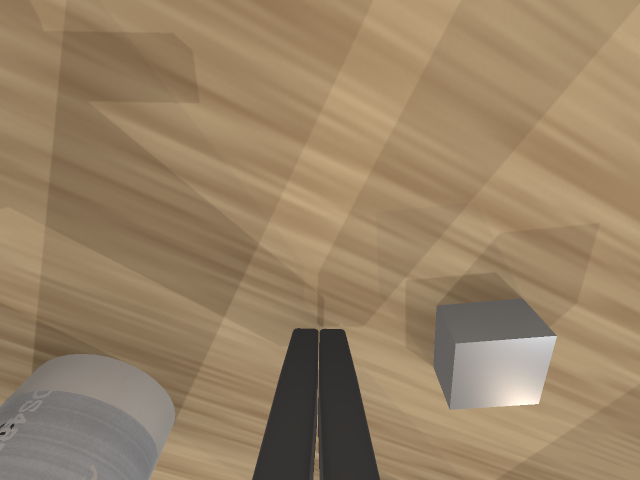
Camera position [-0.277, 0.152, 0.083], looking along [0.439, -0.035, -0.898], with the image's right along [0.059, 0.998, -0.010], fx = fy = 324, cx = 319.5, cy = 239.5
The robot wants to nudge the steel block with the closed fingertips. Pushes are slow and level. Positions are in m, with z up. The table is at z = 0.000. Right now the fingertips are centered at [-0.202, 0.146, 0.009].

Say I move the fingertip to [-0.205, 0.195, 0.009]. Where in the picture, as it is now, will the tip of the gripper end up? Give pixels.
[483, 340]

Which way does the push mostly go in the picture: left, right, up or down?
right

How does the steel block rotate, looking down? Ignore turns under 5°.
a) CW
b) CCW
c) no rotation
a
